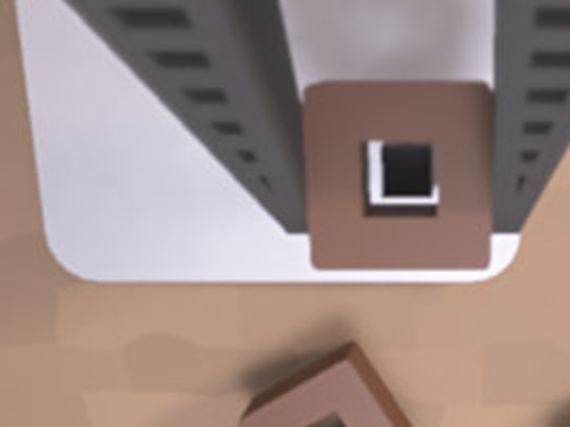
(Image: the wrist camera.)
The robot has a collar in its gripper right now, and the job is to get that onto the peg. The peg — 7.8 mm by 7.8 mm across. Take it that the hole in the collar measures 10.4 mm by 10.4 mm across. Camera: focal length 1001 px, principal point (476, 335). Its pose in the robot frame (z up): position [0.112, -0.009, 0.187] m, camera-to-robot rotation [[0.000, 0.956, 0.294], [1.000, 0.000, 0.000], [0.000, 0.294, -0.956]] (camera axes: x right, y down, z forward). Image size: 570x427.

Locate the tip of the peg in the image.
(406, 172)
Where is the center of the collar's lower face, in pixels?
(405, 168)
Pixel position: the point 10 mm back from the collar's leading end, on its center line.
(400, 177)
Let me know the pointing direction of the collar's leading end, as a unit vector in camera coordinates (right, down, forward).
[0.00, -0.29, 0.96]
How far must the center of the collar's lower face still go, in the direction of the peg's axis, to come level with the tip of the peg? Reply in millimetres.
Can't tell exactly when looking along the axis: probably 0 to 15 mm. A side view would help.
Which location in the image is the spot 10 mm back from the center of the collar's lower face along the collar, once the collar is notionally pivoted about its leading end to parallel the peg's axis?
(400, 178)
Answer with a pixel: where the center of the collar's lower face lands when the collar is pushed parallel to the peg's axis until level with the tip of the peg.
(406, 165)
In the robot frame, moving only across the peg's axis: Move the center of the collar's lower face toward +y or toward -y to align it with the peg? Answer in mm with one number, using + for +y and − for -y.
0.0
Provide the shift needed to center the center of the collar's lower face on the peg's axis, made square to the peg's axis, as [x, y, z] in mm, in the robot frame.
[1.0, 0.0, 0.0]
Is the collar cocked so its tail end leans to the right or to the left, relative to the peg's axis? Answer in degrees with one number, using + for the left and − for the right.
0
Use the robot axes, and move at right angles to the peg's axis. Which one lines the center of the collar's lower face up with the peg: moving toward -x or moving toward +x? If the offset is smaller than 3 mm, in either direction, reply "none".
none
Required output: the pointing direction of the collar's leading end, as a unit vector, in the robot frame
[0.01, 0.00, -1.00]
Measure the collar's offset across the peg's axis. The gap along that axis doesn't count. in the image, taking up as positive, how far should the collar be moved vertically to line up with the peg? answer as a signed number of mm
-1.0 mm
